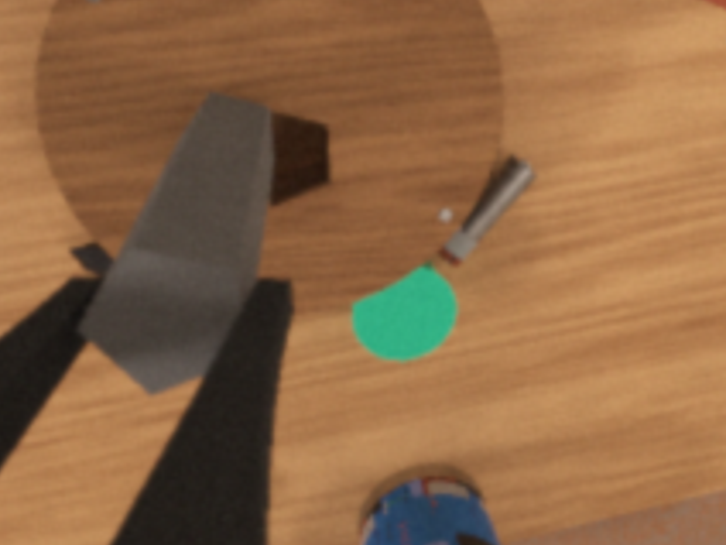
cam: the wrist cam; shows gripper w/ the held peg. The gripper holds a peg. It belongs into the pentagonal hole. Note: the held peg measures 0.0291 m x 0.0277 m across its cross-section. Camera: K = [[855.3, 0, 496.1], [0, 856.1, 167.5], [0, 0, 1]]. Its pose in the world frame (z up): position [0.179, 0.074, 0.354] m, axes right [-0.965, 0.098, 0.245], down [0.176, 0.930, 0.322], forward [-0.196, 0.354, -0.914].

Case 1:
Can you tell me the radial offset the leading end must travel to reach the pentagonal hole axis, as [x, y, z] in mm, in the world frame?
[-14.8, 10.9, 0.0]

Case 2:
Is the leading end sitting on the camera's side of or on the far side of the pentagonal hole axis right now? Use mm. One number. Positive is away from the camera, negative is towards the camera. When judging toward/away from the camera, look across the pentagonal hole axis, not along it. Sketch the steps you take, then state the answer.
Leading end at x=230, y=136, pentagonal hole at x=285, y=157
Gap along the axis ≈ 2.9 mm
Pushed straight in, it lands at x=231, y=133
Its miss has a component of 22.3 px towards the camera
Scale that way ≈ 2.99 px/mm
Offset = 22.3 / 2.99 = 7.5 mm
=> -7.5

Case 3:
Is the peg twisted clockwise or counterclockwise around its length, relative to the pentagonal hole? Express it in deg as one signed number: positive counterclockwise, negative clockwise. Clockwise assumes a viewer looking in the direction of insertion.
-1

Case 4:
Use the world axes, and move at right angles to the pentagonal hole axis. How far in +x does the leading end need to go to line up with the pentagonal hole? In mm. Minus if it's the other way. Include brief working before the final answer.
Move right ≈ 16.8 mm, along [-0.98, 0.22, 0.00]
Move away from the camera ≈ 7.5 mm, along [0.22, 0.98, 0.00]
x: 16.8 × -0.98 + 7.5 × 0.22 = -14.8 mm
=> -14.8

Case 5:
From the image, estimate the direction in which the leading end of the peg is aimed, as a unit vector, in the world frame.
[-0.04, 0.03, -1.00]

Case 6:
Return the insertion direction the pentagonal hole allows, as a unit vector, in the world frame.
[0.00, 0.00, -1.00]

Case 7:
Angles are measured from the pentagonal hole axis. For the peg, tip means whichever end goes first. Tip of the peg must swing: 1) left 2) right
1

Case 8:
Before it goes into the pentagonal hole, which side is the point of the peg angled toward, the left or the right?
It's angled toward the right.

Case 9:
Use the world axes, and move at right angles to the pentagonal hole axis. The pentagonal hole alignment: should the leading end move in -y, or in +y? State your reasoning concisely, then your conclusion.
Move right ≈ 16.8 mm, along [-0.98, 0.22, 0.00]
Move away from the camera ≈ 7.5 mm, along [0.22, 0.98, 0.00]
y: 16.8 × 0.22 + 7.5 × 0.98 = 11.0 mm
=> +y

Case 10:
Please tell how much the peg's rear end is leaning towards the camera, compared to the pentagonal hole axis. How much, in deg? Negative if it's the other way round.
+1
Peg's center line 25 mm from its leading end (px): x=223, y=159
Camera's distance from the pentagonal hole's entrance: 28.5 cm
